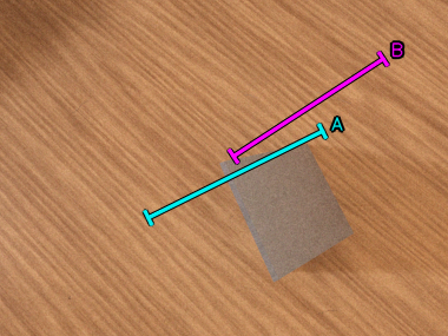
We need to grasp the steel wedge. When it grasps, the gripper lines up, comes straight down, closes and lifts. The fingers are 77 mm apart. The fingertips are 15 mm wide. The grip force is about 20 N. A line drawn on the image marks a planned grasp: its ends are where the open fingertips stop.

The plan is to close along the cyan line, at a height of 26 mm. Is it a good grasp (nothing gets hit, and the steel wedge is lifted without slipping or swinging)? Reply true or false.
false
